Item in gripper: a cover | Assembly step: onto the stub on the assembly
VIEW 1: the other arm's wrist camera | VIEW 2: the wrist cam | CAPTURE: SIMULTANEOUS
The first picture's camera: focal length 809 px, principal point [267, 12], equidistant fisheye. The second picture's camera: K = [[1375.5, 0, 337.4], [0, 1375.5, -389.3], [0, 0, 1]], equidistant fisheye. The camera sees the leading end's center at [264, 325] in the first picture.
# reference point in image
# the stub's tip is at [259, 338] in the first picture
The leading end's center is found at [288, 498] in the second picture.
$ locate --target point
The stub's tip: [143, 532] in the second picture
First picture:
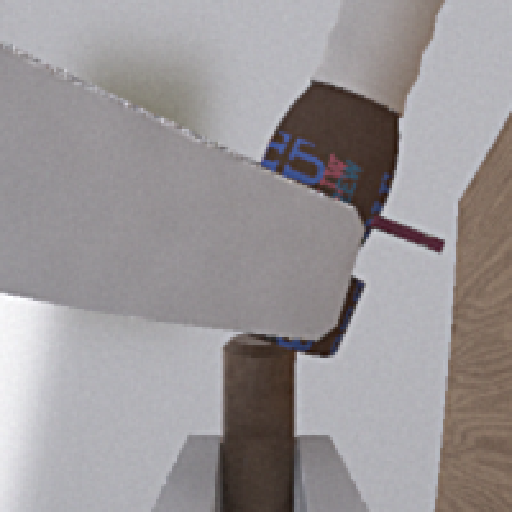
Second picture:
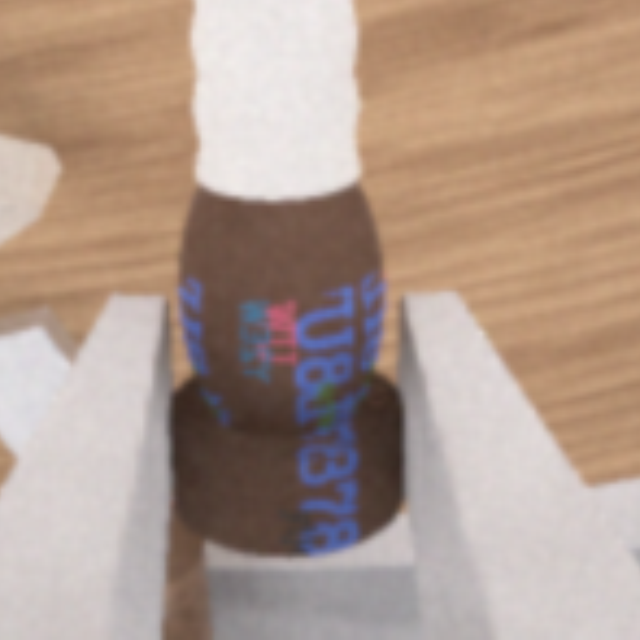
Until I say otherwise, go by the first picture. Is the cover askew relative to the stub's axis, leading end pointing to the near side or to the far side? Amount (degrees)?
Near side, 1°

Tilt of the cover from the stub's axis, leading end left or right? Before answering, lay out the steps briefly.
Leading end at [264, 325]
30 mm back along its center line: [349, 116]
If it were straight, that would be at [265, 99]
The difference has a component of 84.0 px right
At about 7.56 px/mm, that's 84.0 / 7.56 = 11.1 mm
Its rear end leans asin(11.1 / 30) = 22° that way, so its leading end points left
So: Left

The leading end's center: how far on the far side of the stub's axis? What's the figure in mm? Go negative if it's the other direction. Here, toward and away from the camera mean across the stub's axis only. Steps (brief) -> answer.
The first picture: leading end at [264, 325], stub at [259, 338]
The second picture: leading end at [288, 498], stub at [143, 532]
Let g be the gap along the axis, d the offset away from the first picture's camera, and s the offset to the right in the first picture
s ≈ 0.7 mm
In the first picture it looks 1.7 mm out along the axis: 0.97 g + 0.23 d = 1.7
In the second picture it looks 13.2 mm across the axis (right is positive): -0.99 d + 0.16 s = 13.2
Solving: g = 4.9 mm, d = -13.2 mm
So: -13.2
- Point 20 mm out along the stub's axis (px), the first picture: [260, 206]
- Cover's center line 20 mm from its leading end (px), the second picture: [282, 305]
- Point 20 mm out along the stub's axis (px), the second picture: [125, 399]
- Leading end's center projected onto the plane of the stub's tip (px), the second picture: [289, 527]
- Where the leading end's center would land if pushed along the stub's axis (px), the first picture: [263, 361]
